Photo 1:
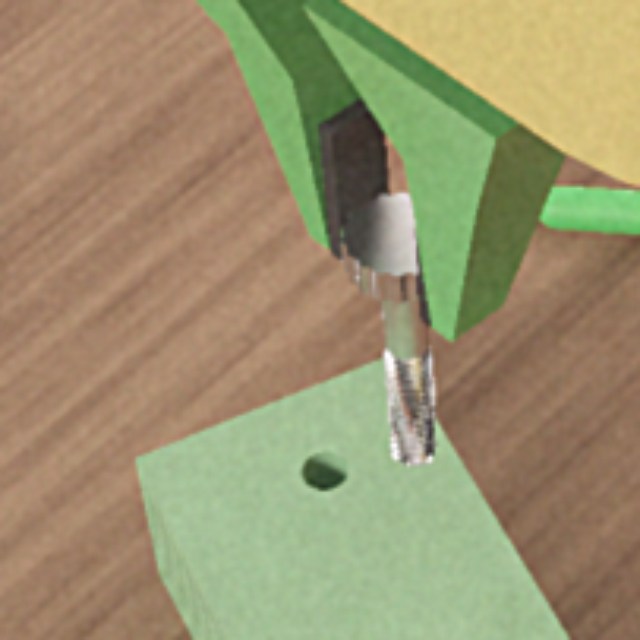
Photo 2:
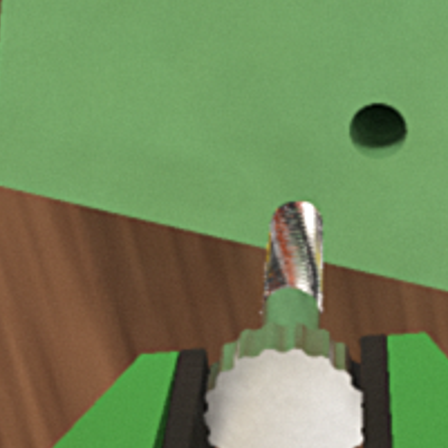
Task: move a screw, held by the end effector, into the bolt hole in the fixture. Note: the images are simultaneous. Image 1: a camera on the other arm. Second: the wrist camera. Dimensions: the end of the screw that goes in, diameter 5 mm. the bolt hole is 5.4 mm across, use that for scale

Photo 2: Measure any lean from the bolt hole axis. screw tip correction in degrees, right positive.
5

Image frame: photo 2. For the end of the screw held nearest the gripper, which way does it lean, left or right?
right

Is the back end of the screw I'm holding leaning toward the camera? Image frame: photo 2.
No.

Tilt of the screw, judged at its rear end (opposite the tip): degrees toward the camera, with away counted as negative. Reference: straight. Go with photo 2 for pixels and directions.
-2°

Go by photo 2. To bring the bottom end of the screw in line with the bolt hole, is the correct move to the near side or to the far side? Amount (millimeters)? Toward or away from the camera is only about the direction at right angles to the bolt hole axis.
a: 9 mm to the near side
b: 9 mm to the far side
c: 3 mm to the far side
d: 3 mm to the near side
a

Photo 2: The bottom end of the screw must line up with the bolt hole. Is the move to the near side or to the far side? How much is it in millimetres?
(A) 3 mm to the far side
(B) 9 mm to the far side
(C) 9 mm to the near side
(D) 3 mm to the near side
C
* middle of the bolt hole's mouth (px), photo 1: (324, 471)
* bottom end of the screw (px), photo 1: (414, 451)
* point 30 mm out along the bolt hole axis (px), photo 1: (304, 295)
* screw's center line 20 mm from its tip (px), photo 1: (405, 320)
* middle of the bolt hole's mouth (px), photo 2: (378, 131)
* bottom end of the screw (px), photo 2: (296, 223)
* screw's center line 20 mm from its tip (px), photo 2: (290, 333)
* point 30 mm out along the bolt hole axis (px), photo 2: (355, 267)
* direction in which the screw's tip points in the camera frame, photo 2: [0.01, -0.57, 0.82]
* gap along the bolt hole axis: 5 mm
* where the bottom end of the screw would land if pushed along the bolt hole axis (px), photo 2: (302, 203)
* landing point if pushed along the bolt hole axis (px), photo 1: (416, 477)
